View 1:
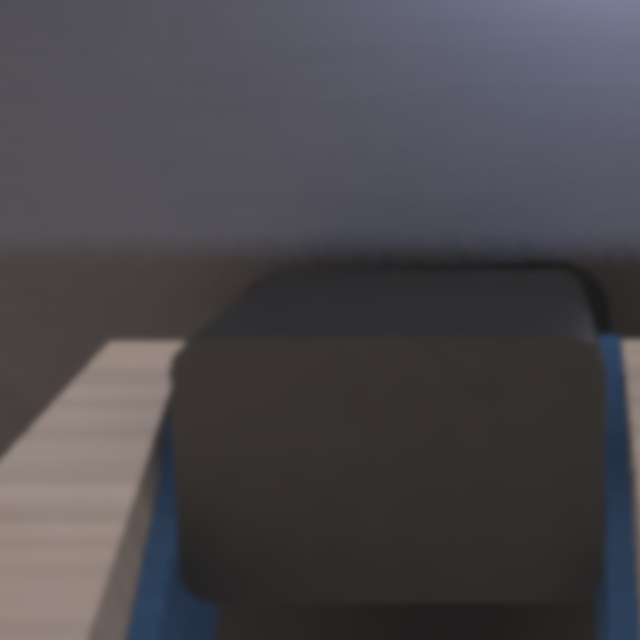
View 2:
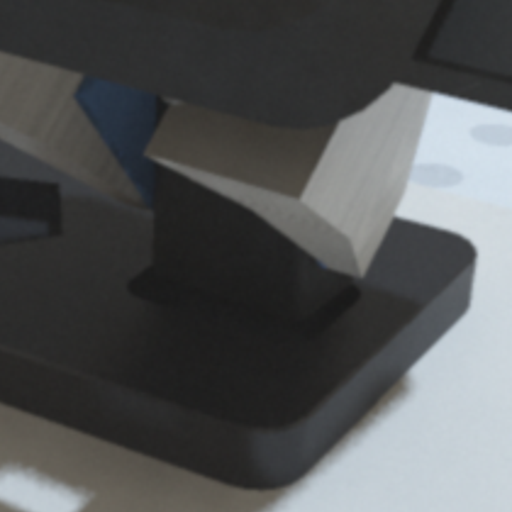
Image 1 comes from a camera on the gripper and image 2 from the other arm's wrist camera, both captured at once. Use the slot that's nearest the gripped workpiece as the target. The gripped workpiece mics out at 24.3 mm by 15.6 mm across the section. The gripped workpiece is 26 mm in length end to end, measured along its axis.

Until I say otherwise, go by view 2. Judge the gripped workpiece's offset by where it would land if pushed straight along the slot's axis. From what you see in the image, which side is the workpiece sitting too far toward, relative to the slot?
The right
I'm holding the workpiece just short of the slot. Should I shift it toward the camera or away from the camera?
I should shift it toward the camera.
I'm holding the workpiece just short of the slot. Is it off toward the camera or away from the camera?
It's off away from the camera.
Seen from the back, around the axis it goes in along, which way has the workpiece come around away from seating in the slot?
Clockwise
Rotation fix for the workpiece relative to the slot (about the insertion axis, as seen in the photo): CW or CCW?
CCW
